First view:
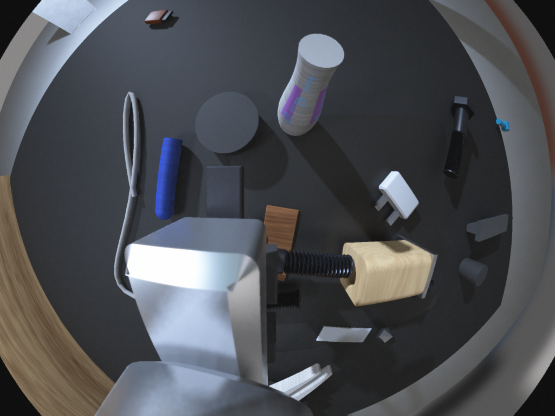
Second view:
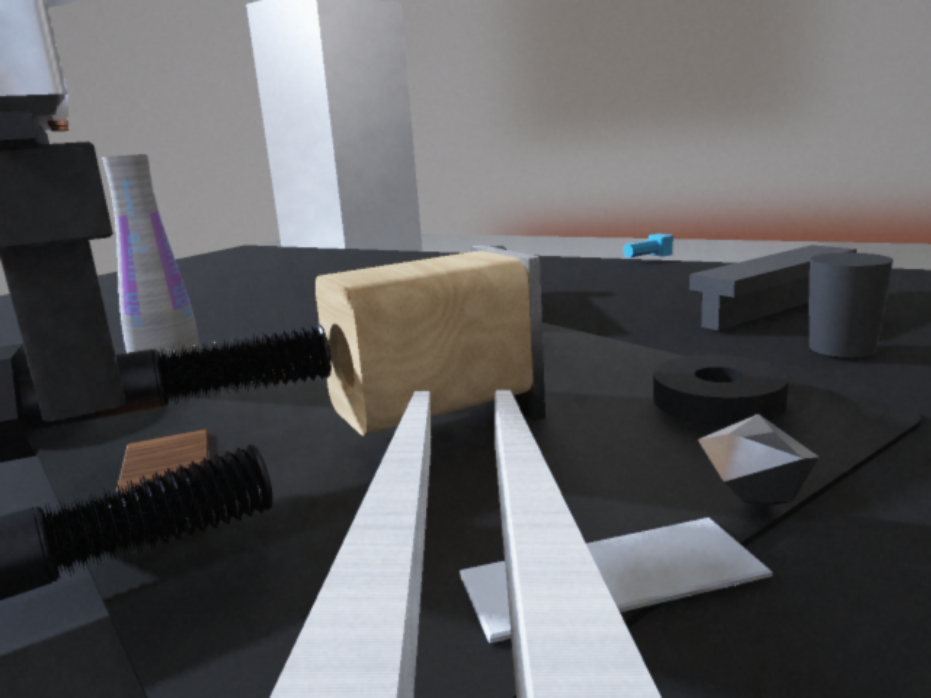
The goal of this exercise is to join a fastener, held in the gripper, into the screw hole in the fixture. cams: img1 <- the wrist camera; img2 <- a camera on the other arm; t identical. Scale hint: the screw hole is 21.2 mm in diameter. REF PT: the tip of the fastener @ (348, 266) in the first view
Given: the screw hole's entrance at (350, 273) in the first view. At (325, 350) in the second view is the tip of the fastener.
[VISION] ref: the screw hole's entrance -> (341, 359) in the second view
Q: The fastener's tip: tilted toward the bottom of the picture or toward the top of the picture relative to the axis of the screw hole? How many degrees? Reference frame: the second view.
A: 2.4° down
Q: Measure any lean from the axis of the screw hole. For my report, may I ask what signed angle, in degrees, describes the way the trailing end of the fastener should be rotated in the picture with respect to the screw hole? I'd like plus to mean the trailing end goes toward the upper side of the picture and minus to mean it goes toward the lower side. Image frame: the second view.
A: -2.4°
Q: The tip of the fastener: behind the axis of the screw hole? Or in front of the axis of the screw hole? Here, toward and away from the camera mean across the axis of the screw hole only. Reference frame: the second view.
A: behind
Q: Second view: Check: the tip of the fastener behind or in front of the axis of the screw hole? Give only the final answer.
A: behind
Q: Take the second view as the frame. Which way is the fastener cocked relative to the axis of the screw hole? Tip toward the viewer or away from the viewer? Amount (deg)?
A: 6.2° toward
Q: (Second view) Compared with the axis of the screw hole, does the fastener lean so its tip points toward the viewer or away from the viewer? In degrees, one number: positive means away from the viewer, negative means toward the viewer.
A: -6.2
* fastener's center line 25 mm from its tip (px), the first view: (320, 264)
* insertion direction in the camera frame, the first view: [1.00, 0.02, 0.02]
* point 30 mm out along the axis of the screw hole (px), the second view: (254, 377)
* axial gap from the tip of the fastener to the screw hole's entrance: 3.1 mm
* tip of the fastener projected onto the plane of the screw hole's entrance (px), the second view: (333, 348)
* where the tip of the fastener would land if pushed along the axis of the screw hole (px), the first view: (352, 266)
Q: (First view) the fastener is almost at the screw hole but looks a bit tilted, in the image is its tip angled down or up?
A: its tip is angled down.
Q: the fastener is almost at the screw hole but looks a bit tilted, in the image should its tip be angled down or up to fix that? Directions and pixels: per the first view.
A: its tip should be angled up.
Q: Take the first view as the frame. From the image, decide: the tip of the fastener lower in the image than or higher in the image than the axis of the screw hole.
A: higher
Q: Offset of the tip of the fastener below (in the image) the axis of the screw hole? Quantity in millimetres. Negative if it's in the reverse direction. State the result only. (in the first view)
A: -5.6
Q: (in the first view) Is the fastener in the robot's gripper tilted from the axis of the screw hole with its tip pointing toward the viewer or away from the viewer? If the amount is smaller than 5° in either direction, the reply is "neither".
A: neither
